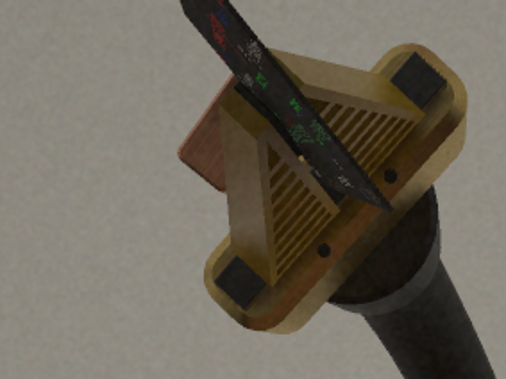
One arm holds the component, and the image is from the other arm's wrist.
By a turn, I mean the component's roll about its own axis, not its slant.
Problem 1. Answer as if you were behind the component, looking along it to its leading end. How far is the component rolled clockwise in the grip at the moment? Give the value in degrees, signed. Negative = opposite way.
-6
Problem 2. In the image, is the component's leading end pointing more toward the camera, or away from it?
toward
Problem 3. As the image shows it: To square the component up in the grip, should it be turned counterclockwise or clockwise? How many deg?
6° counterclockwise
